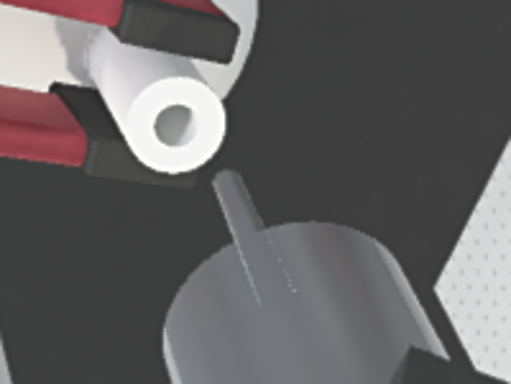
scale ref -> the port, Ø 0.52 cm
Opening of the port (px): (176, 126)
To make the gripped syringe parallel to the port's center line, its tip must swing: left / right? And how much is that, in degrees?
3° left
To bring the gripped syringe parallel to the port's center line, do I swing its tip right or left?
Left
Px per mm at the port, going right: 8.8
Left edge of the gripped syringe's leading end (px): (213, 183)
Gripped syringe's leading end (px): (227, 181)
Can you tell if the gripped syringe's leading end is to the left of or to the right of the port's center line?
Right
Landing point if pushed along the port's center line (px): (193, 129)
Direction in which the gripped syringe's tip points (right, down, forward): [-0.35, -0.70, 0.62]
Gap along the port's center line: 13.5 mm
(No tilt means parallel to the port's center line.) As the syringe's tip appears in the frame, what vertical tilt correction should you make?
Tip tilted down
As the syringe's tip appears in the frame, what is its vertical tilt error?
Tip tilted up
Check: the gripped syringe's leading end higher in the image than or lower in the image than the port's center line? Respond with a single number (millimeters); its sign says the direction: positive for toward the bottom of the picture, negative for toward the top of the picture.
0.8
